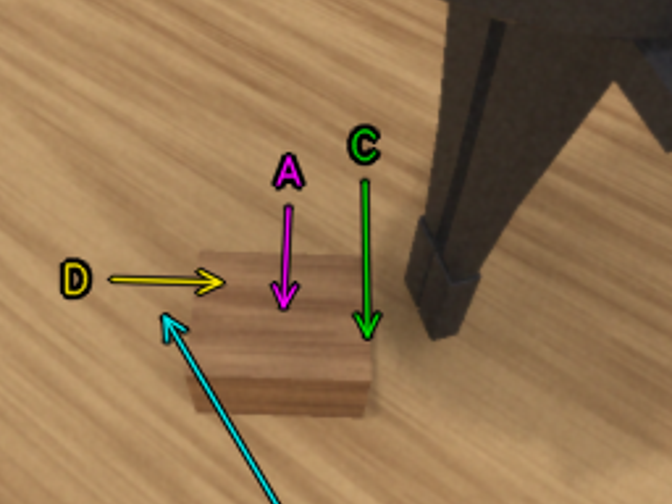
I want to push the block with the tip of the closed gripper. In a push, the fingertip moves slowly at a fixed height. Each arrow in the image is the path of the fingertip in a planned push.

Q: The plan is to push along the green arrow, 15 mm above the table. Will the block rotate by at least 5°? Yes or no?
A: Yes
